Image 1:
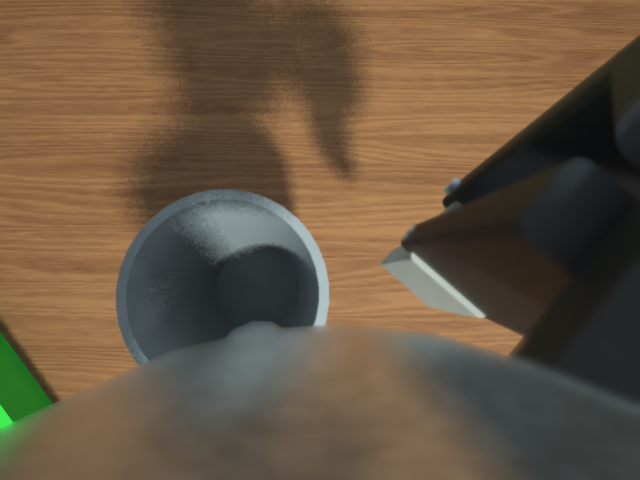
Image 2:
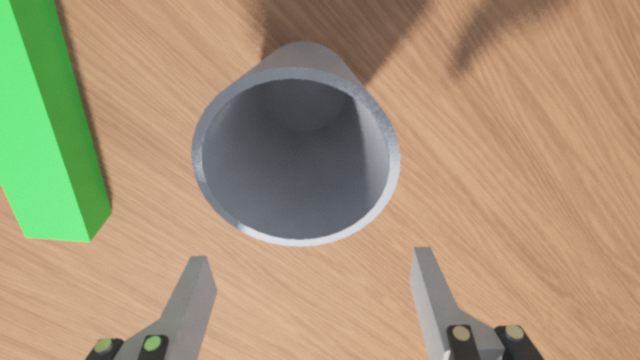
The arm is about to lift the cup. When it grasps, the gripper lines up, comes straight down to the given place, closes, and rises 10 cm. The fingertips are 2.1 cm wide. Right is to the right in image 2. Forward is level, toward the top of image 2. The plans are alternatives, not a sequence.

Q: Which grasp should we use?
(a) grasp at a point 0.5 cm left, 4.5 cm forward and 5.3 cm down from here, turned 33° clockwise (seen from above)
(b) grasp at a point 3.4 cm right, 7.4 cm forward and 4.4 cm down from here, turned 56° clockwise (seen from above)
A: (a)

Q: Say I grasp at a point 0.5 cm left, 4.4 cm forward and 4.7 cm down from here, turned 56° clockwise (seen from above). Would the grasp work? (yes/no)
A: yes

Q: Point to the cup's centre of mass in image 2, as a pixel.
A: [301, 120]

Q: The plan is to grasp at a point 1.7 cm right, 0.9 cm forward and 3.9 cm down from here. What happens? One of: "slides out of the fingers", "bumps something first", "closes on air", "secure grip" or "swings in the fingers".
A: bumps something first

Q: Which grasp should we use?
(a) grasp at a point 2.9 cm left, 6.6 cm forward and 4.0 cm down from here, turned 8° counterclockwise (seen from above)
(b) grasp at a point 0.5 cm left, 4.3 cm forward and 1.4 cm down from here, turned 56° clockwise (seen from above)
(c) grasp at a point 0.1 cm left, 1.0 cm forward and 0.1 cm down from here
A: (b)

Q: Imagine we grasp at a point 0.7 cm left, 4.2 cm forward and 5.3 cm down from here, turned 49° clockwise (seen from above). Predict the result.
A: It's held firmly, and lifts cleanly.
